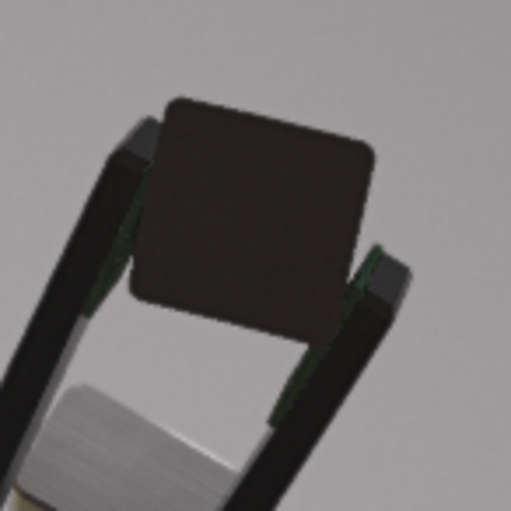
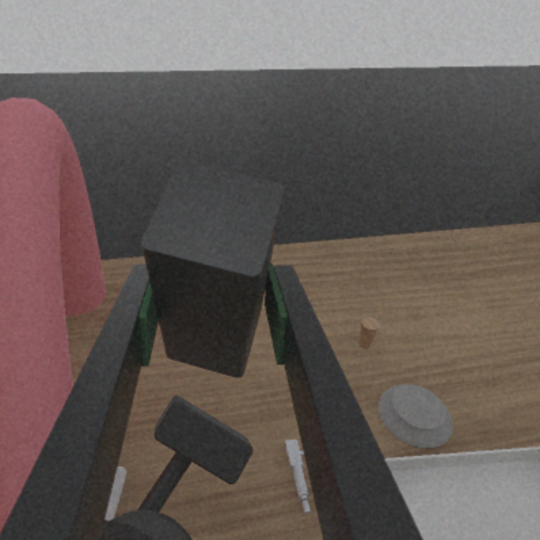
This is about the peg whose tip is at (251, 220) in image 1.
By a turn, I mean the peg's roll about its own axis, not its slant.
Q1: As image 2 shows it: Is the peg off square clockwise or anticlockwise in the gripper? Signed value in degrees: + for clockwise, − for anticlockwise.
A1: 16.6
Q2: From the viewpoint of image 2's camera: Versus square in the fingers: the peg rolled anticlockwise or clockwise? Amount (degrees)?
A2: clockwise, 16.6°
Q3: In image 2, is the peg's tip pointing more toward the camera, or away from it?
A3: away
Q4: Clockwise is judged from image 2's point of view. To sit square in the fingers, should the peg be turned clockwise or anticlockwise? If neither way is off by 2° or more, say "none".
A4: anticlockwise
